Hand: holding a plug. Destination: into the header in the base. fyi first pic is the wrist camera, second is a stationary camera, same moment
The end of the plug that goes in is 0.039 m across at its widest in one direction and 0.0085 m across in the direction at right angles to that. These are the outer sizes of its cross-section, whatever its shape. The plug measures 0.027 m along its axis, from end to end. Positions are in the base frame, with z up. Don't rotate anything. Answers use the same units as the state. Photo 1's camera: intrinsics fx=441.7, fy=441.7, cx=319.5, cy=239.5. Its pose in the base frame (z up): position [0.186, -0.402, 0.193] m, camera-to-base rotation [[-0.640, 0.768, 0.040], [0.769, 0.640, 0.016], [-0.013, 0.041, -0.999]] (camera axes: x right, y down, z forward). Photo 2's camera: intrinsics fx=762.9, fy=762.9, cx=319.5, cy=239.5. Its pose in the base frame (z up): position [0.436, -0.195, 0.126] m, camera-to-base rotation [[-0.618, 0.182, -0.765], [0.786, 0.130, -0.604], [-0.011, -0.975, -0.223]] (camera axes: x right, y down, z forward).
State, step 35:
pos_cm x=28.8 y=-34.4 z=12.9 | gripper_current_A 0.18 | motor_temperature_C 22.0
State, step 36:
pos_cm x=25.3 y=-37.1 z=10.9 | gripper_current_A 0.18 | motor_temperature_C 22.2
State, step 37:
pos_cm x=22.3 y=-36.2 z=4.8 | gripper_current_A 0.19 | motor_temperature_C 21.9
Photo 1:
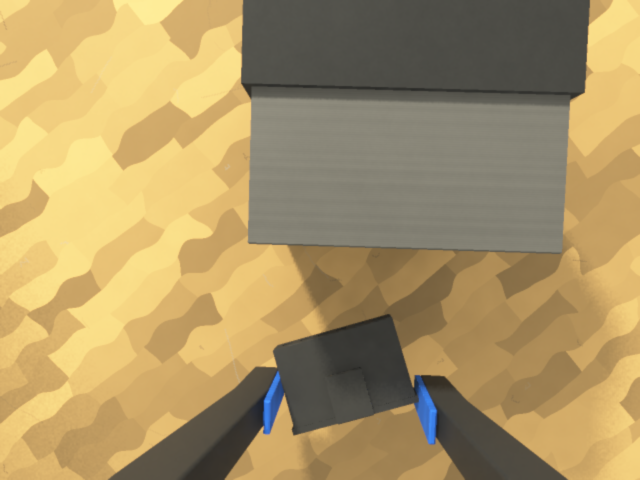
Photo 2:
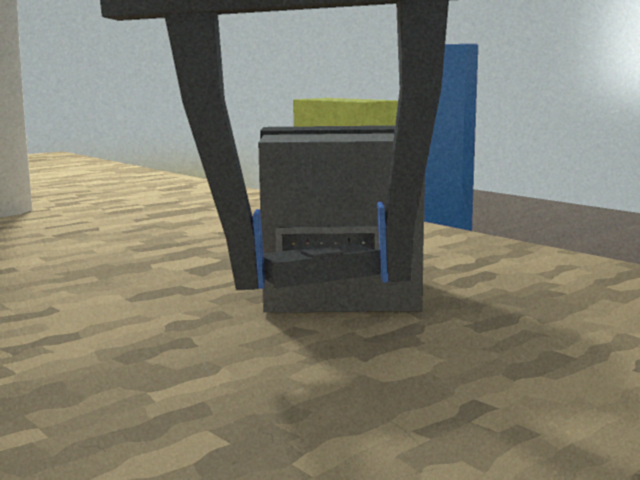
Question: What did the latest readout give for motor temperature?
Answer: 21.9 C
